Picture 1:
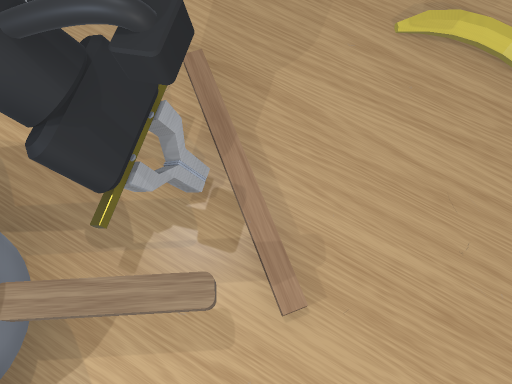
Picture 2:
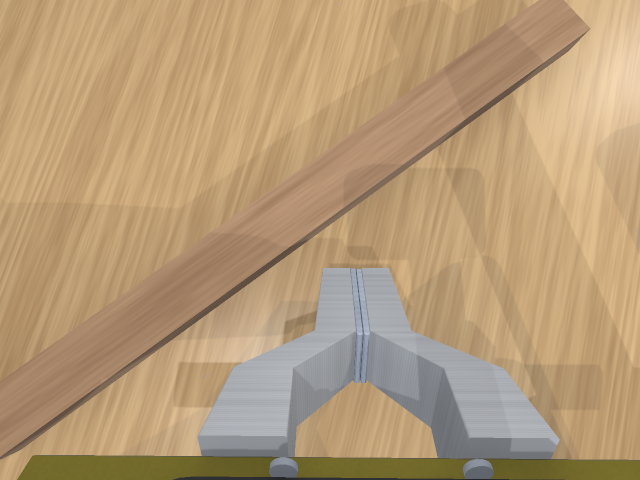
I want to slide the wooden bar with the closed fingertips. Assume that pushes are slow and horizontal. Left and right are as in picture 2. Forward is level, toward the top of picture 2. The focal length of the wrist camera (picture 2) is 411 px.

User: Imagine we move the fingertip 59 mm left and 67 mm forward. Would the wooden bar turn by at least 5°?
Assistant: Yes.

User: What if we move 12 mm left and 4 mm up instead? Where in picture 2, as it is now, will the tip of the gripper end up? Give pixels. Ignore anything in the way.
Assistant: (318, 291)
